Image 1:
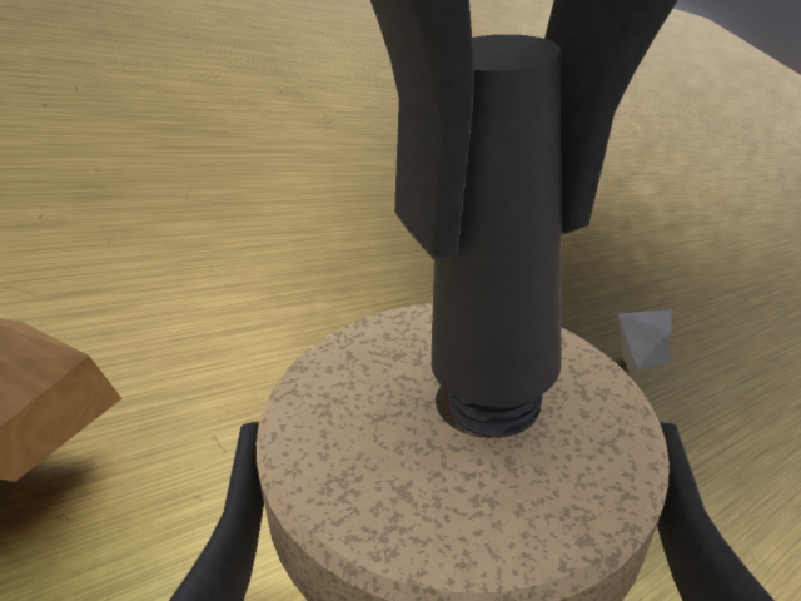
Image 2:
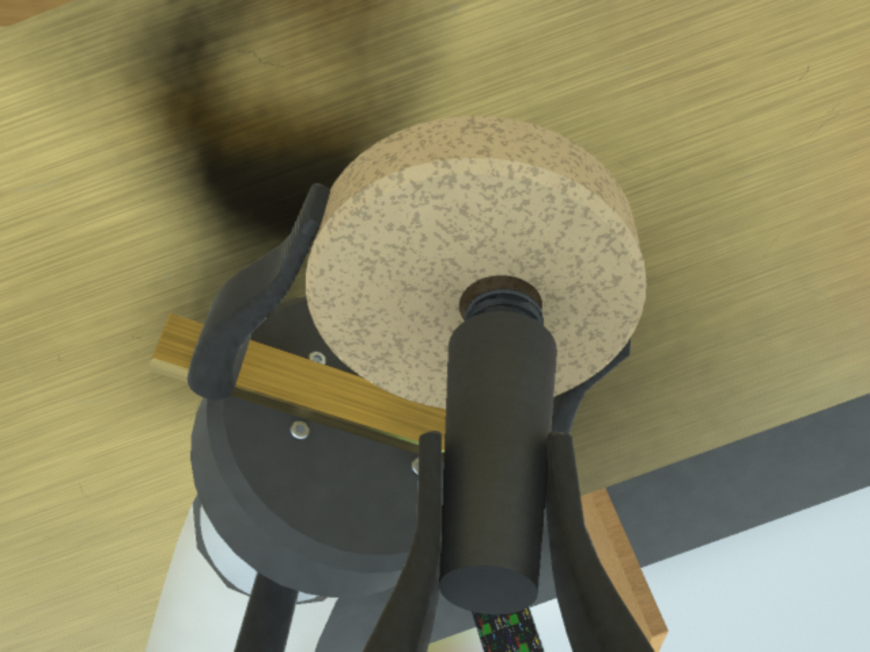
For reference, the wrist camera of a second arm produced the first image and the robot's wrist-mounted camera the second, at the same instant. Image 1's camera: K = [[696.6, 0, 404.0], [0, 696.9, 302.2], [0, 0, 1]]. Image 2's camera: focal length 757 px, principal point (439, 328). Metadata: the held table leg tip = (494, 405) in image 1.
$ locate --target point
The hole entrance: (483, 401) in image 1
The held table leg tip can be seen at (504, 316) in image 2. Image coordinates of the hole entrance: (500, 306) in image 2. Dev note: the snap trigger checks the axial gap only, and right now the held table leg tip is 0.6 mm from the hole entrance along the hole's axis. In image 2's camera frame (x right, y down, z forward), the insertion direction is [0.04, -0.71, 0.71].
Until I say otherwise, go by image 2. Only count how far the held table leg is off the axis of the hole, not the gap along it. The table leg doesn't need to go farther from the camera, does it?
No, it doesn't.

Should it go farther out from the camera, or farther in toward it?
Farther in toward the camera, 2.1 mm.

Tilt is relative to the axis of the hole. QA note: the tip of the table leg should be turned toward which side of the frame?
Left

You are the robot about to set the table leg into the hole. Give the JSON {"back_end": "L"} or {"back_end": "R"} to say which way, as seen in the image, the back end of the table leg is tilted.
{"back_end": "L"}

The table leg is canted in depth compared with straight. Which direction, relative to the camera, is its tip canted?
Away from the camera

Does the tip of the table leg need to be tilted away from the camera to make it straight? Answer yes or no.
no

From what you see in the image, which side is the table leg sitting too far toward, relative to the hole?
The right
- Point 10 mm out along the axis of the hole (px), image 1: (487, 357)
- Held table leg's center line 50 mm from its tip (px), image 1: (498, 123)
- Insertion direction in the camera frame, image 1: [0.00, 0.81, 0.59]
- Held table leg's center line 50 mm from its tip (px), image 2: (491, 536)
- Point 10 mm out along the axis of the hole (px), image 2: (501, 342)
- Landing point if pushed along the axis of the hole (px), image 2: (504, 314)
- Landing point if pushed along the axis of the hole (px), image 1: (494, 408)

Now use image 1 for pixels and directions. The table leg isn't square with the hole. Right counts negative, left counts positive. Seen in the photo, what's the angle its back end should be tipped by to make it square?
-4°

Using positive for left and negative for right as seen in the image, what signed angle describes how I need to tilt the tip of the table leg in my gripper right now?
4°

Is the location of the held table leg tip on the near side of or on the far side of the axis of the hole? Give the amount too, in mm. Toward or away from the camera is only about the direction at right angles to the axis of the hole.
Near side, 1.2 mm
